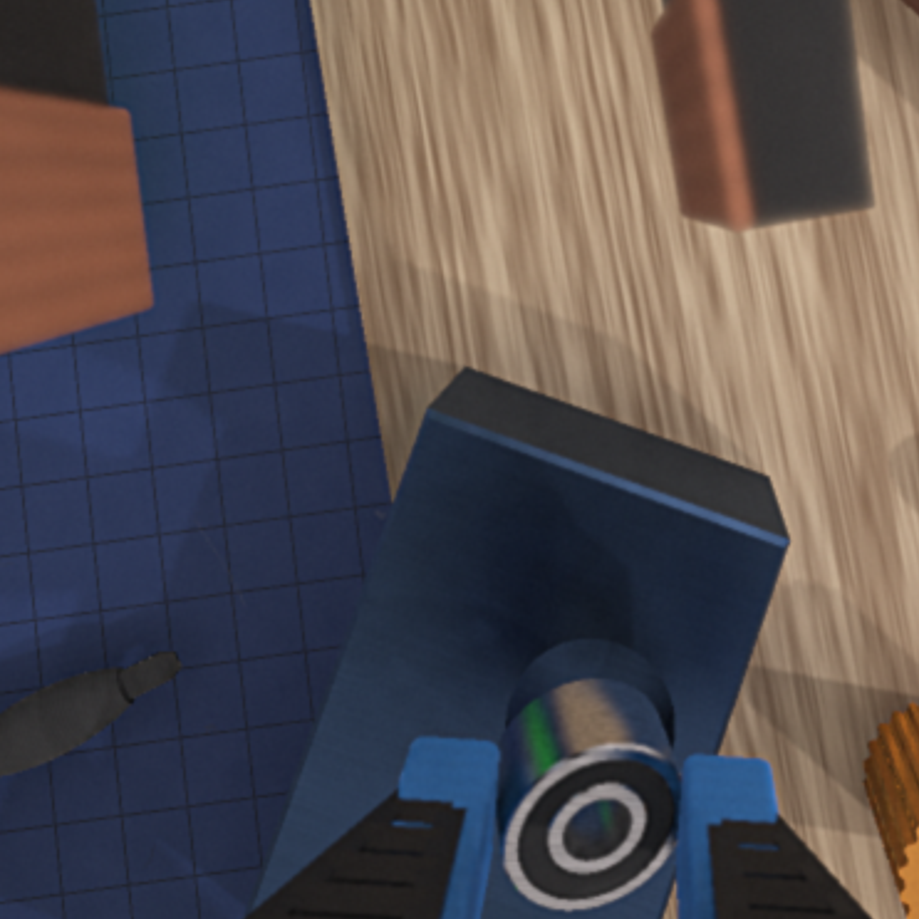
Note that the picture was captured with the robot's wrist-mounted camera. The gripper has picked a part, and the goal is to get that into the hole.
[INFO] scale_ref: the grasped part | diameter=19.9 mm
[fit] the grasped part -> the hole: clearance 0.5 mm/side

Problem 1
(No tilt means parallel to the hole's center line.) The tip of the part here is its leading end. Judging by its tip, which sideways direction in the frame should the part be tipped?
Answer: Right

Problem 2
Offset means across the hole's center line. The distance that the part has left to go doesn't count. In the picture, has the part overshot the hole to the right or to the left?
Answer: It has overshot to the left.

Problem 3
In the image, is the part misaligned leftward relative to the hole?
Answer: Yes

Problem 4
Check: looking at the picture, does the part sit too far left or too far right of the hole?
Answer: Too far left

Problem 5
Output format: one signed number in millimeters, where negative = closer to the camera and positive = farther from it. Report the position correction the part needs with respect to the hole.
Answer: 2

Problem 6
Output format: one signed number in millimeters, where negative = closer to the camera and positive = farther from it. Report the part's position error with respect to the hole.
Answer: -2

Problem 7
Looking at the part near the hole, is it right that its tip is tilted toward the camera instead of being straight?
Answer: Yes
